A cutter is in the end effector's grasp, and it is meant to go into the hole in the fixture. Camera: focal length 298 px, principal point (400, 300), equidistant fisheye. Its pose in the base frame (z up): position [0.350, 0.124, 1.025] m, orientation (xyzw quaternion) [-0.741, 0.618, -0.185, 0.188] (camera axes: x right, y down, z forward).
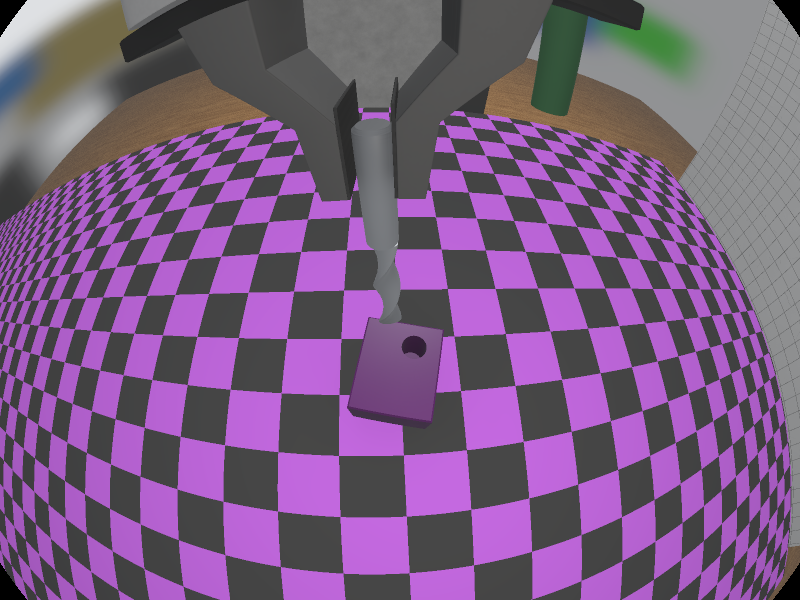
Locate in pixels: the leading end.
(390, 319)

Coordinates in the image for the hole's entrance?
(414, 347)

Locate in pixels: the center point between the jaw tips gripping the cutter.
(376, 172)

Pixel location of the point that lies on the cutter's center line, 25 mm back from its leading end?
(386, 280)

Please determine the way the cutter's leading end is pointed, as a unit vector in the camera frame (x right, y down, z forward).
[0.02, 0.57, 0.82]

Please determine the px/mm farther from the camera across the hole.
2.3

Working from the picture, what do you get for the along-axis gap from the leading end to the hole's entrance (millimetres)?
3.9

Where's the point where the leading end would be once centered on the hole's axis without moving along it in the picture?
(415, 343)

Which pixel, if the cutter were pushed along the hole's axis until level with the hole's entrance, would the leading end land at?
(390, 323)

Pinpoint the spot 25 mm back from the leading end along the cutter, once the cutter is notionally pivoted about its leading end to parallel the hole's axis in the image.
(391, 284)

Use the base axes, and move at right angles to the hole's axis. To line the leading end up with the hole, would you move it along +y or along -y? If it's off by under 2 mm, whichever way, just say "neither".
-y

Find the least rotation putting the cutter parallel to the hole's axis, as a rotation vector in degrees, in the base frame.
[4, -3, 0]

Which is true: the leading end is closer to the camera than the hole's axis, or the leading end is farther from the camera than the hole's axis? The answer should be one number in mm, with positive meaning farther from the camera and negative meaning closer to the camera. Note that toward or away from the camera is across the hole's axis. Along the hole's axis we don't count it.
9.1

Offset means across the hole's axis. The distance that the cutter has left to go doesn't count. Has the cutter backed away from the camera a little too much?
Yes

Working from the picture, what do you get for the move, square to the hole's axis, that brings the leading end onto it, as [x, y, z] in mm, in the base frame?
[-8.5, -11.3, 0.0]

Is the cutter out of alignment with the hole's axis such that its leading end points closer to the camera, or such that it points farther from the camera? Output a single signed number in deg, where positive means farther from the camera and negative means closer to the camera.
-4

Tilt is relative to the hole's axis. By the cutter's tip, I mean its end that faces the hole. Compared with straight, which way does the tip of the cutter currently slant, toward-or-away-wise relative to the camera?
Toward the camera

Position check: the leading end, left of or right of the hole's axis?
left

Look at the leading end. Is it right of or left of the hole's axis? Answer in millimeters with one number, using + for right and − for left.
-10.8
